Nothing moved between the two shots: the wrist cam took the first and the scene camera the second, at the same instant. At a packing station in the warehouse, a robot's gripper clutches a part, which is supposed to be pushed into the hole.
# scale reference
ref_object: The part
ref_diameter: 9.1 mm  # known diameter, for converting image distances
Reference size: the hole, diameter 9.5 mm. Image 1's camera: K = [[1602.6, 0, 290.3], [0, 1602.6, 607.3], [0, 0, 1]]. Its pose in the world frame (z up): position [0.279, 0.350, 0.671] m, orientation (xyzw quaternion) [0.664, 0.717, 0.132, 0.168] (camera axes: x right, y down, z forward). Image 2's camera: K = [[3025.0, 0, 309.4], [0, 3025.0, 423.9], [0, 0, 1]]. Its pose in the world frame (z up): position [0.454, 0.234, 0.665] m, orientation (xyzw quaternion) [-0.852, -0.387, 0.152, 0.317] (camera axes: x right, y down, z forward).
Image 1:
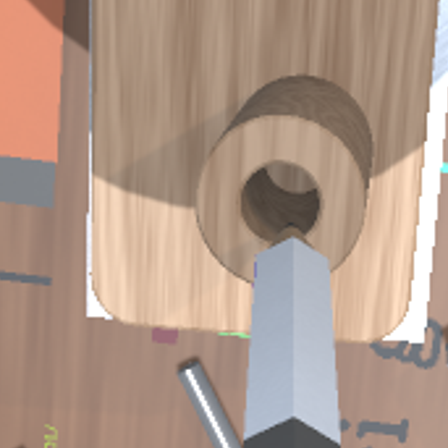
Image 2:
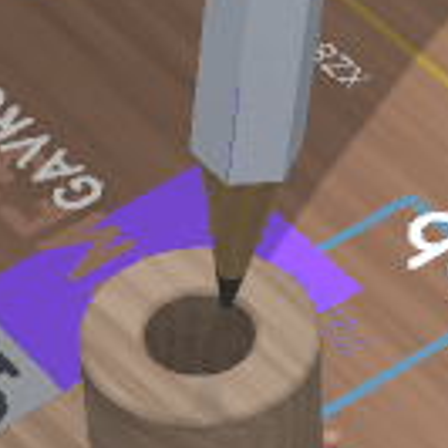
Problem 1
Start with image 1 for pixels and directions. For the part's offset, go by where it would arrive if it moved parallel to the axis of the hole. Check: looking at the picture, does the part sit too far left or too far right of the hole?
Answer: Too far right

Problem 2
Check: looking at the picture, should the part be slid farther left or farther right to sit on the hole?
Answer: Farther left

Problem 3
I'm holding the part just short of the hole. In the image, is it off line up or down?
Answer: down

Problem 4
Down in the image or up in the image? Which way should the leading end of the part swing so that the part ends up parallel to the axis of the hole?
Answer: down

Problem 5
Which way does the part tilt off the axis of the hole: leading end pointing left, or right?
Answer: left

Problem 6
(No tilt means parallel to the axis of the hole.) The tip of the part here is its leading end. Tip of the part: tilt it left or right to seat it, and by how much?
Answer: Right by 4°
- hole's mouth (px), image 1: (279, 204)
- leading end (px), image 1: (290, 226)
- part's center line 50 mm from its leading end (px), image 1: (290, 390)
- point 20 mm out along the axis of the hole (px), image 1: (266, 238)
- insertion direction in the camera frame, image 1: [0.07, -0.41, 0.91]
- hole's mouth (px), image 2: (199, 331)
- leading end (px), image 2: (226, 304)
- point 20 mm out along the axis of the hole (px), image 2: (189, 159)
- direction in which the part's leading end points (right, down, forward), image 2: [-0.11, 0.63, 0.77]
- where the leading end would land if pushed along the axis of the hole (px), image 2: (227, 332)
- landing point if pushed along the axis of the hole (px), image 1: (292, 220)
